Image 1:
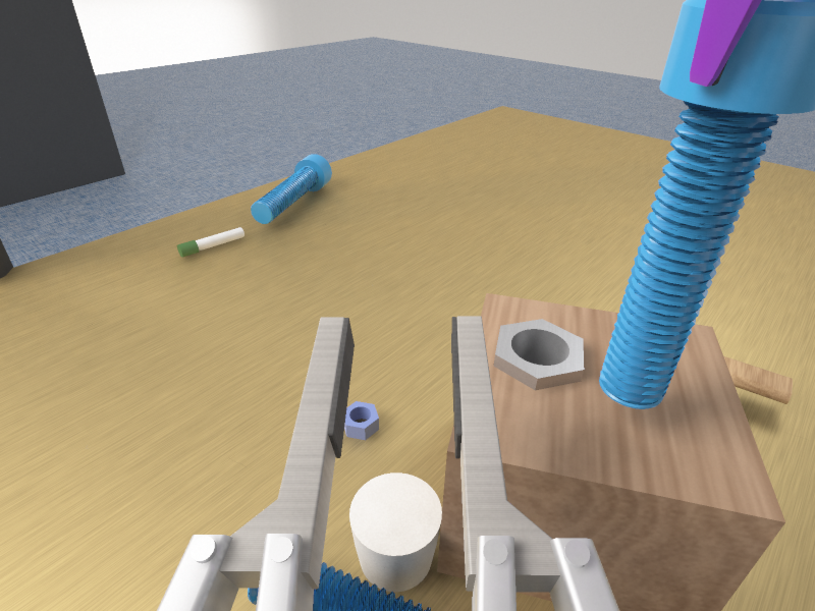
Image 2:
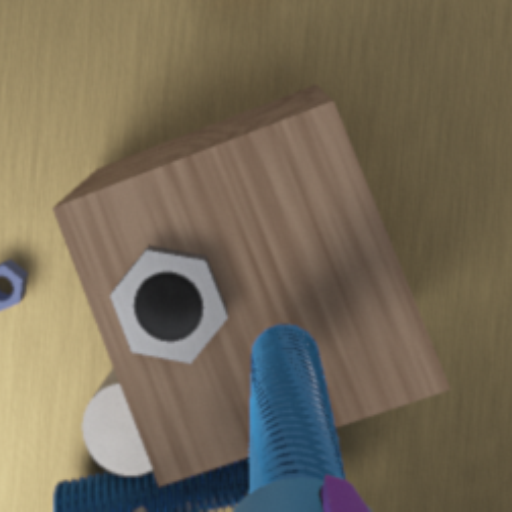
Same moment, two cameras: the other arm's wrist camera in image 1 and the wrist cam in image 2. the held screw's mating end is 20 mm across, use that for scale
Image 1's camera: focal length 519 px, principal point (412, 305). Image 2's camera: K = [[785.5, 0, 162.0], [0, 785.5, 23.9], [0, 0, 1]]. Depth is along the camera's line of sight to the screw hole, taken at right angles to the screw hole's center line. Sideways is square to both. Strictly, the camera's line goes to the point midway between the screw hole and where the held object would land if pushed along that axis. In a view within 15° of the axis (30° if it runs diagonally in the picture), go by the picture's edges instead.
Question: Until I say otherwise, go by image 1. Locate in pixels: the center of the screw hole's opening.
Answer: (540, 346)
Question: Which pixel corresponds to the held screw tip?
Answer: (630, 388)
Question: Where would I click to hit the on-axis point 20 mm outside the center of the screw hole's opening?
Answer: (549, 301)
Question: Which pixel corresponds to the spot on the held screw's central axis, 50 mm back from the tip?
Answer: (680, 247)
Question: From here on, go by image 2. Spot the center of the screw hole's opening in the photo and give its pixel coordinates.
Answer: (168, 306)
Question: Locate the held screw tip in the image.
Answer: (285, 357)
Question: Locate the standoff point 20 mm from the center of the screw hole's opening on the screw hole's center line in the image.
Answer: (160, 332)
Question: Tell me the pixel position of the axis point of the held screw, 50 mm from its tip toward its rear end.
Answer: (294, 451)
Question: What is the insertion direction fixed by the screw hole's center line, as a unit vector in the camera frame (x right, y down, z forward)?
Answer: [0.12, 0.00, 0.99]
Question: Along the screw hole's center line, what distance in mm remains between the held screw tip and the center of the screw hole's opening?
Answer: 7 mm
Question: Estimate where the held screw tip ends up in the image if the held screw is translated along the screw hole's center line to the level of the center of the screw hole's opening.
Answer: (284, 347)
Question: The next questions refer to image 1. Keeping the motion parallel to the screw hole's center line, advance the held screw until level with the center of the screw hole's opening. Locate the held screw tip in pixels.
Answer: (624, 403)
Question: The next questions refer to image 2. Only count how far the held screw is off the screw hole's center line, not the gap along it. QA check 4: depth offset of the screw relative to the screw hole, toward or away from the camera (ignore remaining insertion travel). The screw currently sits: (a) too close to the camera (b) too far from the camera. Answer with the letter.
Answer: b
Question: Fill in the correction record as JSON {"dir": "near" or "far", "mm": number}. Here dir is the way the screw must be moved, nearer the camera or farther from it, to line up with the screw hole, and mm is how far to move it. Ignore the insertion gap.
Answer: {"dir": "near", "mm": 7}
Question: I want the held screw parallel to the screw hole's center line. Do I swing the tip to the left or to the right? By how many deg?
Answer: 0°
